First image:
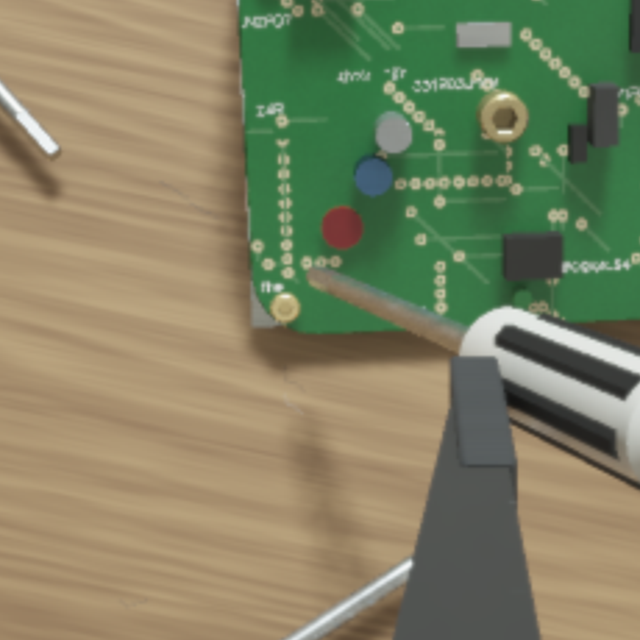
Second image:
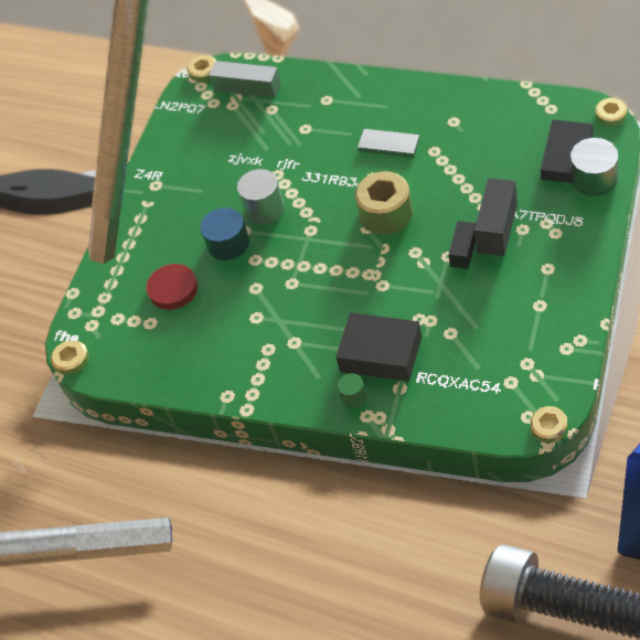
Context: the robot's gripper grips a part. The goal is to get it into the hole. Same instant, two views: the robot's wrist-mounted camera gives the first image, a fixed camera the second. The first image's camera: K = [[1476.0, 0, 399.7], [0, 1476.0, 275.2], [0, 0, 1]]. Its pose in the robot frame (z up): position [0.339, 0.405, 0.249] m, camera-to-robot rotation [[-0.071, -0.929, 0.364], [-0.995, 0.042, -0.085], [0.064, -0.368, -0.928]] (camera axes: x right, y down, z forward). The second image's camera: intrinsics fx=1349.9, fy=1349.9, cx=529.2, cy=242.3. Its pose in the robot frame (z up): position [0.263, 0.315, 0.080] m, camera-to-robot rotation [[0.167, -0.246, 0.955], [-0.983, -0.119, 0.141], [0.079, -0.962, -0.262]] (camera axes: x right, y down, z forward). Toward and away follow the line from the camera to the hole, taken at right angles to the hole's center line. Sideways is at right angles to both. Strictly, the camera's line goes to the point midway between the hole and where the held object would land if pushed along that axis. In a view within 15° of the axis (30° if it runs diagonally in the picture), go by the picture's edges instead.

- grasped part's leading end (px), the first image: (315, 275)
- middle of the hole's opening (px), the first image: (504, 119)
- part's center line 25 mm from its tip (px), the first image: (377, 302)
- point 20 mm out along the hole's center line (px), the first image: (526, 142)
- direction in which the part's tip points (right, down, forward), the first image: [-0.42, -0.16, 0.90]
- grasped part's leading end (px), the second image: (101, 254)
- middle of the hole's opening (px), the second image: (381, 190)
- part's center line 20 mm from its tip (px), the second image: (112, 158)
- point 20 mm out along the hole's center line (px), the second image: (362, 95)
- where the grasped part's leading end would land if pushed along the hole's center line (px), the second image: (117, 288)
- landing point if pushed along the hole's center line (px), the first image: (313, 262)
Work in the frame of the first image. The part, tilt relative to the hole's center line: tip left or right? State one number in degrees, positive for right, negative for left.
-19
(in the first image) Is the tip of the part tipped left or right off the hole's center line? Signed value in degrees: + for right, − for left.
-19
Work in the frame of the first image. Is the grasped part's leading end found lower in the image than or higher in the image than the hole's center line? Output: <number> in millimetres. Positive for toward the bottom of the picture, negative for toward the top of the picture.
23.6
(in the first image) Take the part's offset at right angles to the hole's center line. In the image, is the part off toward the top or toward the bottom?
Bottom
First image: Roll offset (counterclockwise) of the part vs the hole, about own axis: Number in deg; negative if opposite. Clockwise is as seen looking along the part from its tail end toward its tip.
0
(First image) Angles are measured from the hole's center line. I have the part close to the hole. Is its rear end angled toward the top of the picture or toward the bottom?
Top
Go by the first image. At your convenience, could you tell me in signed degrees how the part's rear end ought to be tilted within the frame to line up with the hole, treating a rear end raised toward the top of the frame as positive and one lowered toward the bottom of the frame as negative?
-5°
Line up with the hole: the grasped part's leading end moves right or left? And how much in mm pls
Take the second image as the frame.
right, 39.7 mm
